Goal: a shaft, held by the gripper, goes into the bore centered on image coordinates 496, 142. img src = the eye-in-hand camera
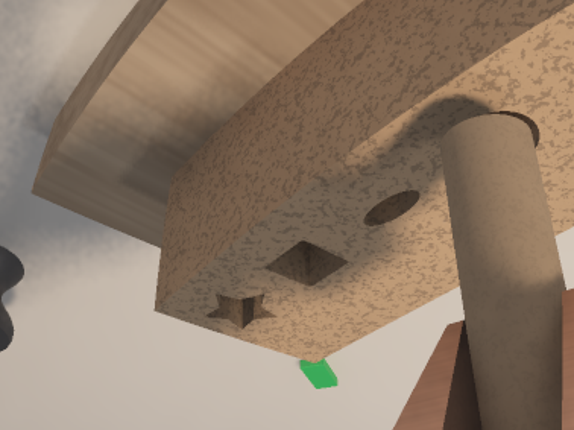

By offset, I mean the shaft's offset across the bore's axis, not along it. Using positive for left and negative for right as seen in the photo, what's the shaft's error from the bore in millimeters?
+2.0 mm

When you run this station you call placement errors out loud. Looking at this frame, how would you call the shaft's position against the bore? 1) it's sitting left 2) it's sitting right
1

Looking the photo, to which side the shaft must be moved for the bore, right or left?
Right

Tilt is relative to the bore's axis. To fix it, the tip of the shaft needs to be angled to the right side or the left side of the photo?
It needs to be angled to the left side.

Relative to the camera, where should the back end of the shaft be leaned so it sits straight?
Toward the camera

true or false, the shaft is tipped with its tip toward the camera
true

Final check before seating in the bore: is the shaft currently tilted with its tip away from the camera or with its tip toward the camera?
It is tilted with its tip 7° toward the camera.

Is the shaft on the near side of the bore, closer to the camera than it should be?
Yes
